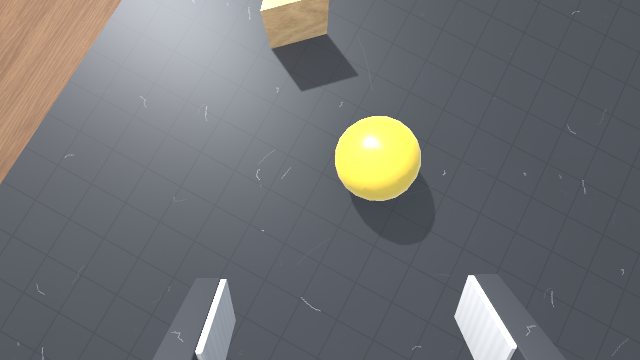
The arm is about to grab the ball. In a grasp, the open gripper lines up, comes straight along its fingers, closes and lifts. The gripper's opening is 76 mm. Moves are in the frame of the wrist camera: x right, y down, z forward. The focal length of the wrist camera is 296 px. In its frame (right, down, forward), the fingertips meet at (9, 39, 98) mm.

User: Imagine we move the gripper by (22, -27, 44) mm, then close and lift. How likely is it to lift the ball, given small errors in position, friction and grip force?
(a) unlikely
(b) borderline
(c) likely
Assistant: a
